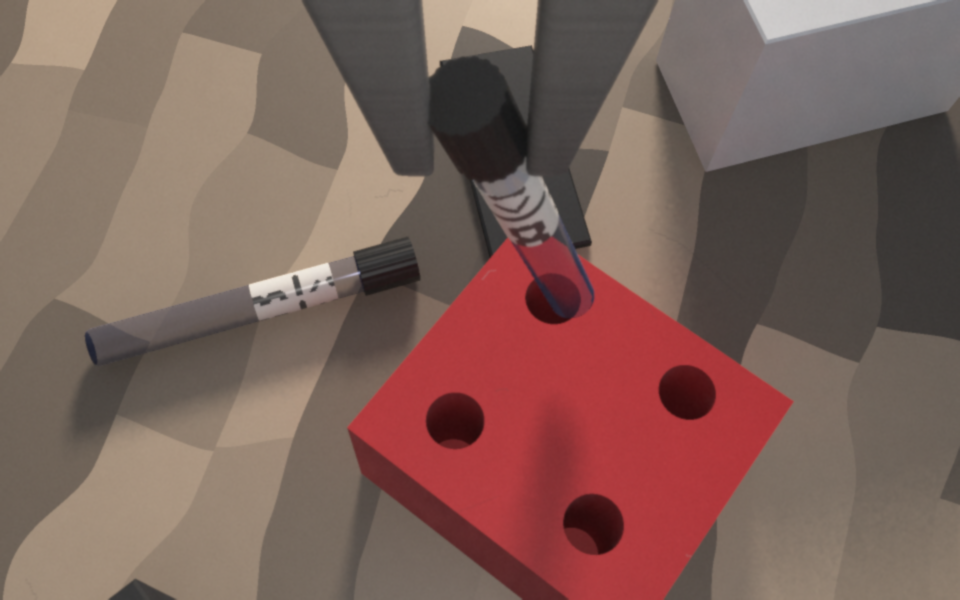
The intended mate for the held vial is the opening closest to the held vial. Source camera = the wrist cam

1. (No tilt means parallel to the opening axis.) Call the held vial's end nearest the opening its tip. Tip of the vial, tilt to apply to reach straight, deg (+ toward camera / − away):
9°

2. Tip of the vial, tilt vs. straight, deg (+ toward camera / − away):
-9°

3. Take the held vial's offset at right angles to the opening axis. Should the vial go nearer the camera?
No

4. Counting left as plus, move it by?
4 mm

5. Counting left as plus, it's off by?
-4 mm

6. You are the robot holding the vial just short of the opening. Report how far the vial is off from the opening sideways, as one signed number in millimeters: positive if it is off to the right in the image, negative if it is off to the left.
+4 mm

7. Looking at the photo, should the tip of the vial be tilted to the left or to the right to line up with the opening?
To the left.

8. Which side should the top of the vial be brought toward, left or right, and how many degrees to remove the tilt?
Right, 15°
